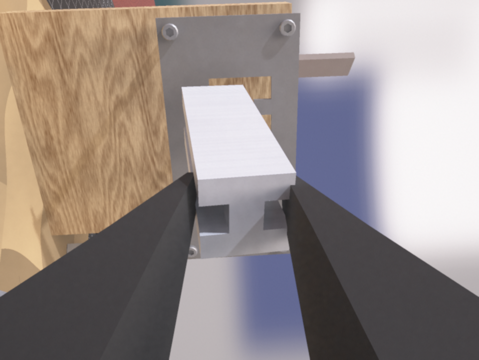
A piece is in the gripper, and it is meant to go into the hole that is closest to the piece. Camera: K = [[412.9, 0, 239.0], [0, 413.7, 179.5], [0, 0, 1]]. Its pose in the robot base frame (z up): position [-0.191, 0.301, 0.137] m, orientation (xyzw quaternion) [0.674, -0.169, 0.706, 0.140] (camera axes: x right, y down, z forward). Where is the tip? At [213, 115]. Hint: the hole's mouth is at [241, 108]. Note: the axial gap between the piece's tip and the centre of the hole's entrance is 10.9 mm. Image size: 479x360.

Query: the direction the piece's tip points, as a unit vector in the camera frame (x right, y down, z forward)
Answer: [-0.17, -0.49, 0.86]
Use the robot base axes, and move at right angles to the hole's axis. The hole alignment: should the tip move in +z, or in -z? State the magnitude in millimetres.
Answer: 12.6 mm +z
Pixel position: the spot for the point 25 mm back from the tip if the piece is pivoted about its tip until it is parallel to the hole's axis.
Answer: [212, 134]
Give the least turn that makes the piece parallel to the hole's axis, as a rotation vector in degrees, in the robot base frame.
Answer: [0, -7, -5]
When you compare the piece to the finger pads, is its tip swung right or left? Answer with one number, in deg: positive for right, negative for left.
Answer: -9.9
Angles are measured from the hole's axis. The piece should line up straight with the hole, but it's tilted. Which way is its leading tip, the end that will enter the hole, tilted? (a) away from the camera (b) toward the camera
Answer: b
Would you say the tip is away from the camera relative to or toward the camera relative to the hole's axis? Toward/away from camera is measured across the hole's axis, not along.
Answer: toward
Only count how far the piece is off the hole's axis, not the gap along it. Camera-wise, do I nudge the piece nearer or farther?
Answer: farther
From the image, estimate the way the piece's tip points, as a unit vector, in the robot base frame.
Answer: [0.99, 0.08, -0.12]
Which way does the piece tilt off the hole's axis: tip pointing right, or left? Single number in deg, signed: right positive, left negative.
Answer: -6.4
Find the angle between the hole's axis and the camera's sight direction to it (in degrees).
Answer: 15.7
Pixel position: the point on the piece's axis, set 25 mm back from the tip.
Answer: [220, 138]
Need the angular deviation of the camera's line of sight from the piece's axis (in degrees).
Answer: 21.6
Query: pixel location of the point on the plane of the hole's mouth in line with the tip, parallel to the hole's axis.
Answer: [213, 108]
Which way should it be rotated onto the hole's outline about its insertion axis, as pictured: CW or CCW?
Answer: CCW
